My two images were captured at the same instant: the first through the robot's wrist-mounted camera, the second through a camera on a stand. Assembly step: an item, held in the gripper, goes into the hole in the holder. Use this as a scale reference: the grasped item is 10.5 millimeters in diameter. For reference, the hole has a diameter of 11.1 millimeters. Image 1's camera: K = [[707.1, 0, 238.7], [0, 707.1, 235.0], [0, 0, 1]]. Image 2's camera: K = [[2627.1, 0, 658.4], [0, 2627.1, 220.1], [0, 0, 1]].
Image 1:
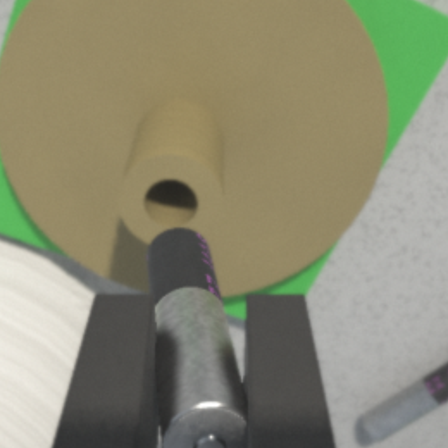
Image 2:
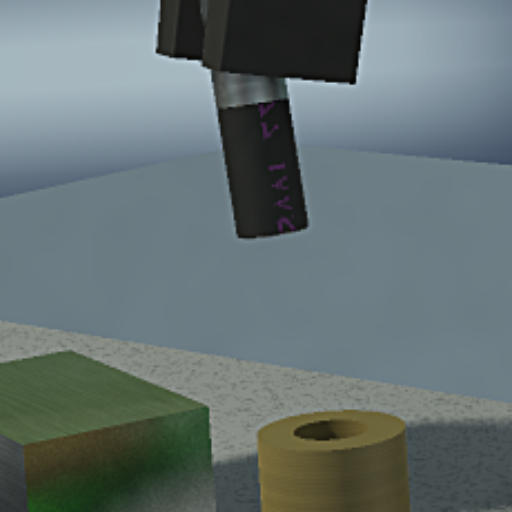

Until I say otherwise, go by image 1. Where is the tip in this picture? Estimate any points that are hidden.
(178, 254)

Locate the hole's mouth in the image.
(170, 203)

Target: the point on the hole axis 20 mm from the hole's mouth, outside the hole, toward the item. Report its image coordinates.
(163, 253)

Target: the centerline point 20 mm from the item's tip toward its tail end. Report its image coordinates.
(189, 322)

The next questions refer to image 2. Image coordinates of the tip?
(273, 233)

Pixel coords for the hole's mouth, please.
(331, 429)

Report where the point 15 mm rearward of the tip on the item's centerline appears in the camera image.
(257, 131)

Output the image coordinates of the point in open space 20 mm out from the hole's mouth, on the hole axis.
(323, 298)

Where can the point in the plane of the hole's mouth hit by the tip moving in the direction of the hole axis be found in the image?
(286, 431)

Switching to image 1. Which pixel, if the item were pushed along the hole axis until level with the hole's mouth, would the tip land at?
(186, 178)

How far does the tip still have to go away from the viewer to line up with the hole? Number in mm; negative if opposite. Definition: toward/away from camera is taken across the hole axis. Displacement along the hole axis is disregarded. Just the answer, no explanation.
6.2

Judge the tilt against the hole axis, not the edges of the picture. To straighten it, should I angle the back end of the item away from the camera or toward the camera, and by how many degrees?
Away from the camera, 4 degrees

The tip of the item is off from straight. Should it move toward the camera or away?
toward

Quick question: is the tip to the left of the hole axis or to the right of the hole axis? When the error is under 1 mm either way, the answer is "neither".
right

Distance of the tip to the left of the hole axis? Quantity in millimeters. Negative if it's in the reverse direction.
-2.5

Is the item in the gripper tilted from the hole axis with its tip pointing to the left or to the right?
left

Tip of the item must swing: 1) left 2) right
2

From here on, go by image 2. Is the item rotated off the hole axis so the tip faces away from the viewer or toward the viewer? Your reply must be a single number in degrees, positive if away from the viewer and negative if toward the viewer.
-6
